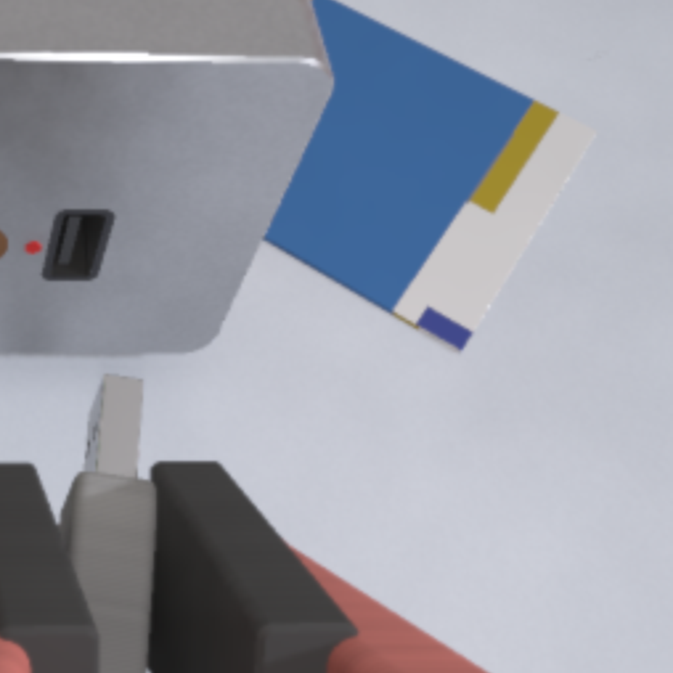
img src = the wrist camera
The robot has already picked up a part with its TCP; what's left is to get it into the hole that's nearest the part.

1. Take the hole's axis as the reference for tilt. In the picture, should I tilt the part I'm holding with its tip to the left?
Yes
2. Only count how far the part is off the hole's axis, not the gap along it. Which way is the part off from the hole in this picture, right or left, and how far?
Right, 2.3 mm
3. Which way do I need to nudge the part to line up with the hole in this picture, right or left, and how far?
Left, 2.3 mm
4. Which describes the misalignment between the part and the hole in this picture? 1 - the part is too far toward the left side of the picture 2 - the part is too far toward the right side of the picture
2
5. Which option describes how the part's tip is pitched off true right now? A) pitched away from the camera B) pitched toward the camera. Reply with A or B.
B
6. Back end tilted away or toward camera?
away
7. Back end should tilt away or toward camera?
toward
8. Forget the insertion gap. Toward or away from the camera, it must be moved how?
Toward the camera
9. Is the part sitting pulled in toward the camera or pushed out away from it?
Pushed out away from the camera, 3.8 mm.
